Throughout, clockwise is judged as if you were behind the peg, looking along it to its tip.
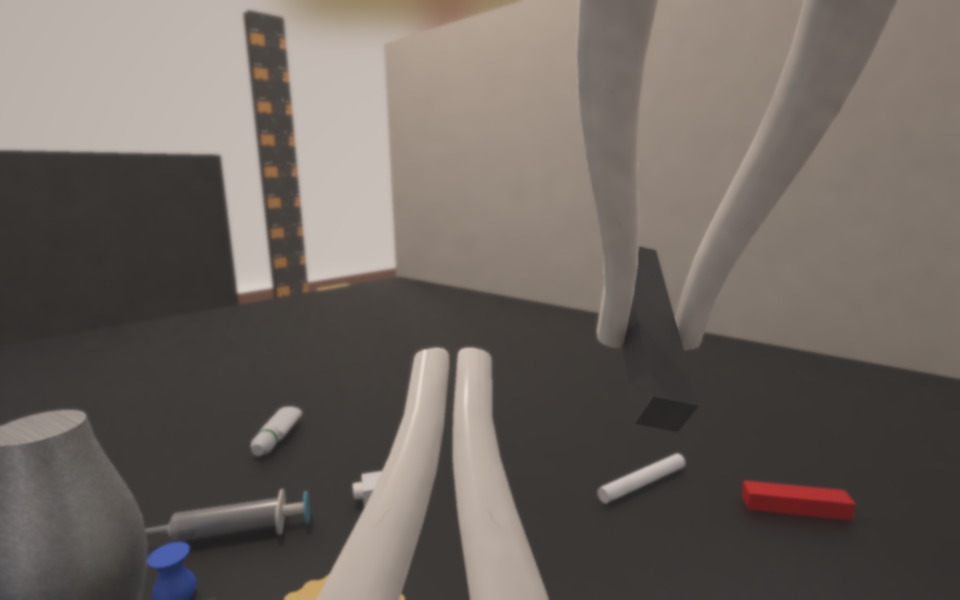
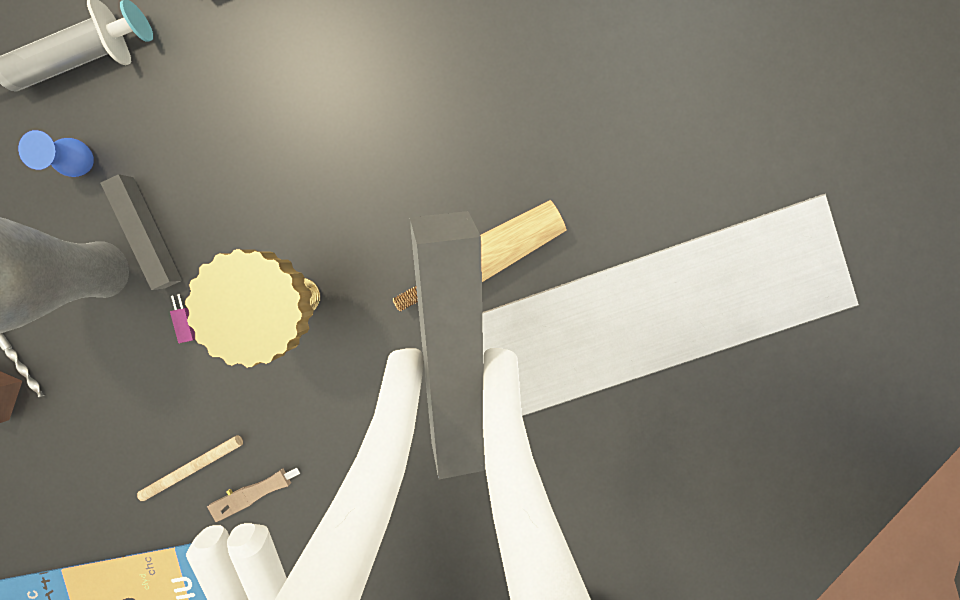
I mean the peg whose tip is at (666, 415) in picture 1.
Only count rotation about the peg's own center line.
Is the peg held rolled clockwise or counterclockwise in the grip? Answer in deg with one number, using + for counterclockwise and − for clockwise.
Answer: 13
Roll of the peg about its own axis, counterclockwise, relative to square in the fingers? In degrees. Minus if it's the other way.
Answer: 13
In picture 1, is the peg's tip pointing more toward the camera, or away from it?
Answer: Toward
